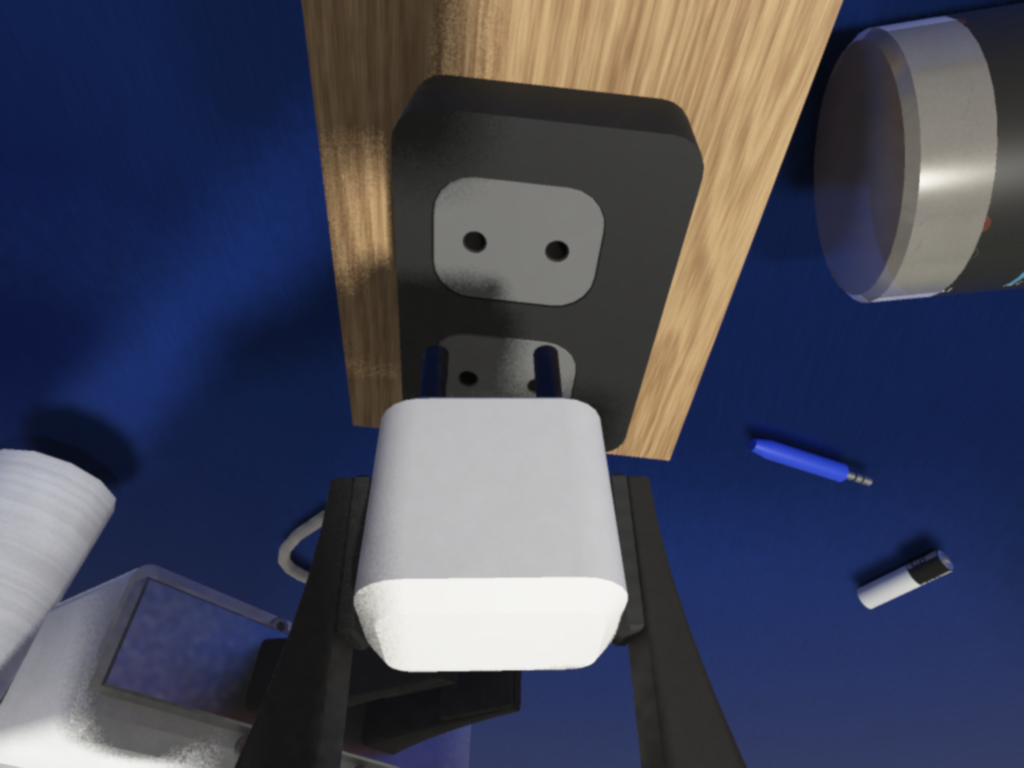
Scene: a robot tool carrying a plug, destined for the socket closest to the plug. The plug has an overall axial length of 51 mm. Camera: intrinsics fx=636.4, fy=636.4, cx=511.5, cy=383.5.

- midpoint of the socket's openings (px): [515, 246]
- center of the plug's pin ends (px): [491, 352]
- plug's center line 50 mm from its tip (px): [491, 638]
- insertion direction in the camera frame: [0.07, -0.66, 0.74]
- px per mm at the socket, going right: 4.4
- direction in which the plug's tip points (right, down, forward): [-0.02, -0.72, 0.69]
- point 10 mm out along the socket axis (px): [512, 270]
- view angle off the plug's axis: 44°
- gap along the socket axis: 43 mm
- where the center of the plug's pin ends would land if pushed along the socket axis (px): [510, 231]

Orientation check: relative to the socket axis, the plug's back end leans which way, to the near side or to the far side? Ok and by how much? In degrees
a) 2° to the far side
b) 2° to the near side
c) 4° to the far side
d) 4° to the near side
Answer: c

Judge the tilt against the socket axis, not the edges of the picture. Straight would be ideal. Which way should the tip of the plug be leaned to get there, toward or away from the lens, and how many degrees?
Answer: Away from the lens, 4°

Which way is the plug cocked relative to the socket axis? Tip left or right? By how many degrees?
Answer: left, 6°

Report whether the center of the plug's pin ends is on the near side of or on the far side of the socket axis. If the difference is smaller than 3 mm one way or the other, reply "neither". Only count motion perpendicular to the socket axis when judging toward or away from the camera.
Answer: near side

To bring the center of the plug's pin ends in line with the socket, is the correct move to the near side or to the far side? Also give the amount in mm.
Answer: far side, 4 mm

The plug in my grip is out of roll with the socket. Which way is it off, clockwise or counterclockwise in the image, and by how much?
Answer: Counterclockwise, by 3°.

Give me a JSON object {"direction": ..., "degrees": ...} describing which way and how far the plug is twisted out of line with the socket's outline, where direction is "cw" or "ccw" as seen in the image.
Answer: {"direction": "ccw", "degrees": 3}
